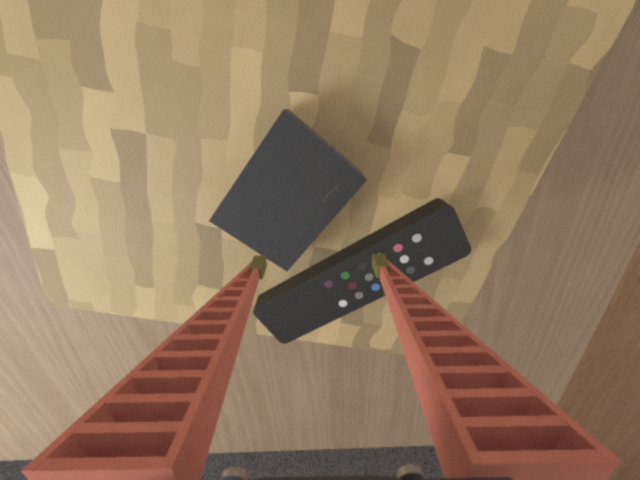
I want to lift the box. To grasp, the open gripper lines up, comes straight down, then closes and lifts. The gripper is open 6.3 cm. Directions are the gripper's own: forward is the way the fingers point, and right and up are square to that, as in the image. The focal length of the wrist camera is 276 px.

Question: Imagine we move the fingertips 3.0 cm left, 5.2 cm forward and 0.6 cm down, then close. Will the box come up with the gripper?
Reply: No.

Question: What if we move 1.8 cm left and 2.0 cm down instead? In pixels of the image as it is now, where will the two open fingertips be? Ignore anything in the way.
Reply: (241, 288) and (341, 287)

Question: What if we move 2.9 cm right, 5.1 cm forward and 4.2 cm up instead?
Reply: (314, 172) and (404, 170)
